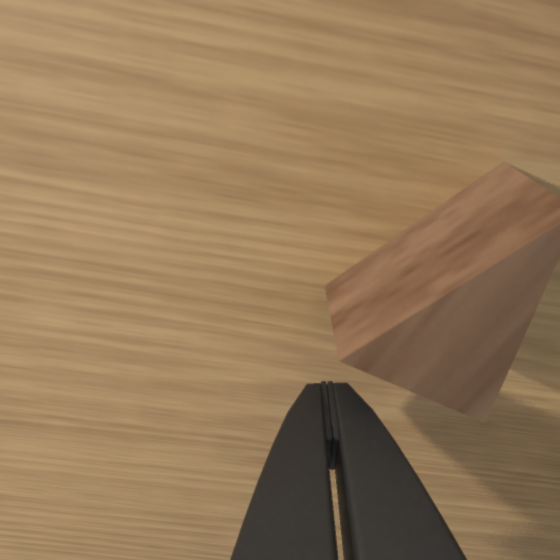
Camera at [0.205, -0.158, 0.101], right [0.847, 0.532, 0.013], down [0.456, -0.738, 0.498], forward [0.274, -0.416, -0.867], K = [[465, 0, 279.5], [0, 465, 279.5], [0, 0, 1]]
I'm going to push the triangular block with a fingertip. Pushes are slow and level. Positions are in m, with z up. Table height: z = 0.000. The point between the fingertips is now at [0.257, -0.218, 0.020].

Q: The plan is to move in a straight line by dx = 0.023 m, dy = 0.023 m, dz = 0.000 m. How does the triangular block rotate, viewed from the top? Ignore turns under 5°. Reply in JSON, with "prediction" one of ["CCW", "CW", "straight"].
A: {"prediction": "CCW"}

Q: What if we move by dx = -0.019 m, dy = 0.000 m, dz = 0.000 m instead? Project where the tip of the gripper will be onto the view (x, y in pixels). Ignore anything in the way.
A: [257, 366]

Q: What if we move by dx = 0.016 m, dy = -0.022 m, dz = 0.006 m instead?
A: [330, 494]

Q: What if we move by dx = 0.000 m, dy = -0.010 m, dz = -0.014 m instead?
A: [298, 383]
